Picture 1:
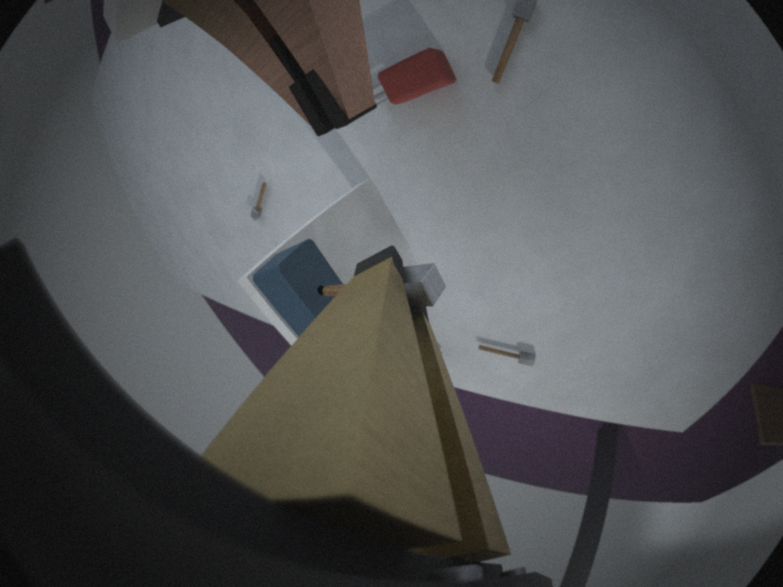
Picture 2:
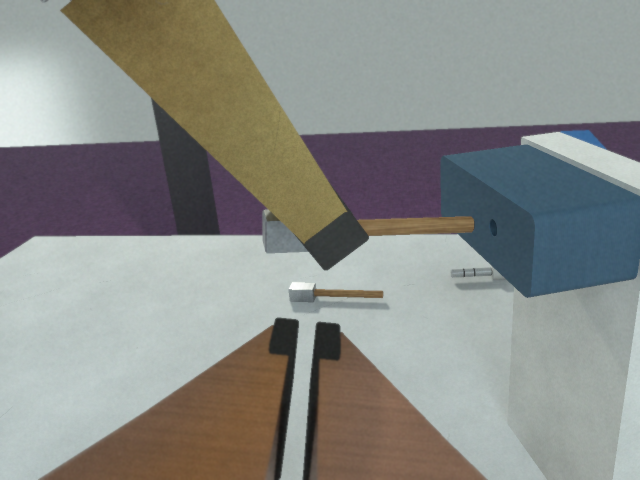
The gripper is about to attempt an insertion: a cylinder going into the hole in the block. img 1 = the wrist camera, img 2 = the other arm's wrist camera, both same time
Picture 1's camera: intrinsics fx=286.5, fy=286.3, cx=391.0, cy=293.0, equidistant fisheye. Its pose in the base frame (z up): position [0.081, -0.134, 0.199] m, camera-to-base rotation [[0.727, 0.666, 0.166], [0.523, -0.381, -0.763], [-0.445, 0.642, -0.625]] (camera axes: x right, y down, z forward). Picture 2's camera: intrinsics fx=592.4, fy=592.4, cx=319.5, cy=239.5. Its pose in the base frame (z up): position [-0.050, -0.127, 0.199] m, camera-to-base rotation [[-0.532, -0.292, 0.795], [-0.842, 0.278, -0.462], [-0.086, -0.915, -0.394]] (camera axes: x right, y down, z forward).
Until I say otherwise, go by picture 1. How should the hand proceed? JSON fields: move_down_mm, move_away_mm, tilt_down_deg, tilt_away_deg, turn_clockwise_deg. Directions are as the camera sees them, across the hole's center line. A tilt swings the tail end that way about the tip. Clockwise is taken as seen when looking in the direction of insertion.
{"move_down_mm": -1.0, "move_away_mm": 2.6, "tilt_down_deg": -4, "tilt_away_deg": 6, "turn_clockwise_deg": 0}
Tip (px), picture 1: [326, 290]
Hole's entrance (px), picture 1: [321, 290]
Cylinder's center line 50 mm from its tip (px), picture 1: [396, 286]
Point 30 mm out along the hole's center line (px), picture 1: [359, 282]
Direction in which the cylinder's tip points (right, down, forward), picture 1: [-0.70, 0.03, 0.72]
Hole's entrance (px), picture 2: [493, 228]
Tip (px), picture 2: [471, 224]
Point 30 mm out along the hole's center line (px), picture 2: [406, 241]
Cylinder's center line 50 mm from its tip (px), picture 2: [322, 229]
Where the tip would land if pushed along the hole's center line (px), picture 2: [493, 220]
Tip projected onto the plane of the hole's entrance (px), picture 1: [318, 292]

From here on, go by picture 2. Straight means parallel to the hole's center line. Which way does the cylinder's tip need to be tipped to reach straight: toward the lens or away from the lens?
Toward the lens, by 3°.

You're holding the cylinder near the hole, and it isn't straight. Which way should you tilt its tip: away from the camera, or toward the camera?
toward
